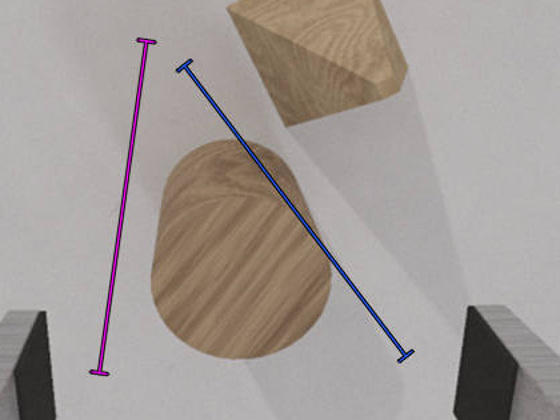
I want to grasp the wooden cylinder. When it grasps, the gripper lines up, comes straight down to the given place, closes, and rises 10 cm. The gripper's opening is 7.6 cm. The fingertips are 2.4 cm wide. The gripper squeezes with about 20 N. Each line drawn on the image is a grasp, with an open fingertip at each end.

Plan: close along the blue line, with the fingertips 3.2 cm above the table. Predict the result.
It's held firmly, and lifts cleanly.
